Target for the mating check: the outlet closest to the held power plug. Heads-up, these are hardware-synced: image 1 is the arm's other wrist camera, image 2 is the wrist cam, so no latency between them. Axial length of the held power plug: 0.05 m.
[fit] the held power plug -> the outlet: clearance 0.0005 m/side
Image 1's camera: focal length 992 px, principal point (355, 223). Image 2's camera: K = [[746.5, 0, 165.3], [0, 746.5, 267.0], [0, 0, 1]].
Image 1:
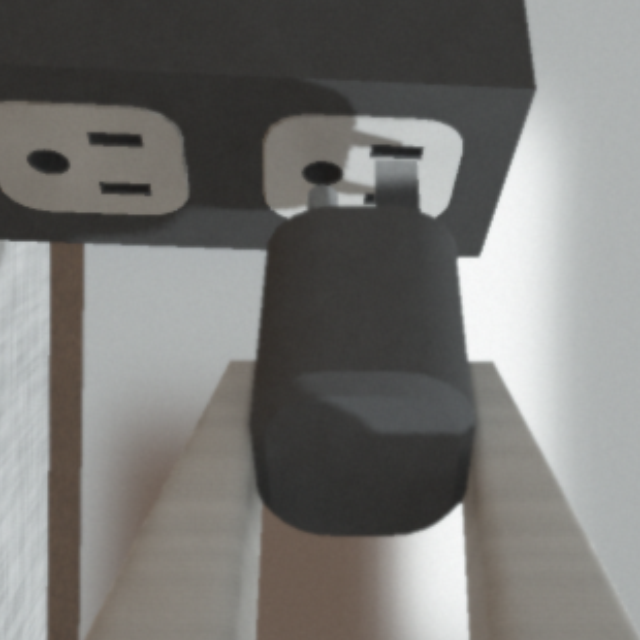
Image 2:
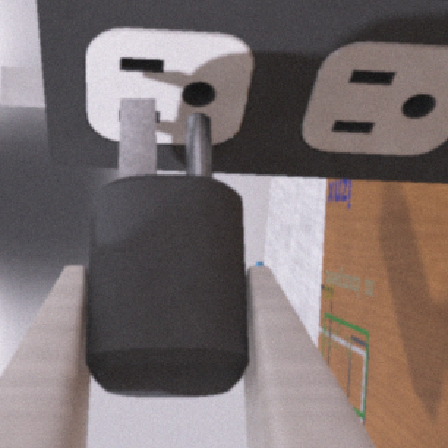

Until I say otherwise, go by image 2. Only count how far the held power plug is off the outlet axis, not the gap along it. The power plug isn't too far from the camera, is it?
Yes, it is.

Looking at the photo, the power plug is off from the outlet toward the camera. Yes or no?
No

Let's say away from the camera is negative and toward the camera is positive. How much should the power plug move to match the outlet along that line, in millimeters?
+2 mm

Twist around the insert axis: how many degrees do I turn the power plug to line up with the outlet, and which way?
4°, clockwise

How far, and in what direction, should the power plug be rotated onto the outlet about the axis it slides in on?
4 degrees clockwise

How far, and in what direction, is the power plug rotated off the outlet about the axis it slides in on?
4 degrees counterclockwise

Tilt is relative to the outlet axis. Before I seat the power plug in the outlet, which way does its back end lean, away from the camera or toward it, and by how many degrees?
Away from the camera, by 14 degrees.

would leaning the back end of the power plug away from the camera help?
no
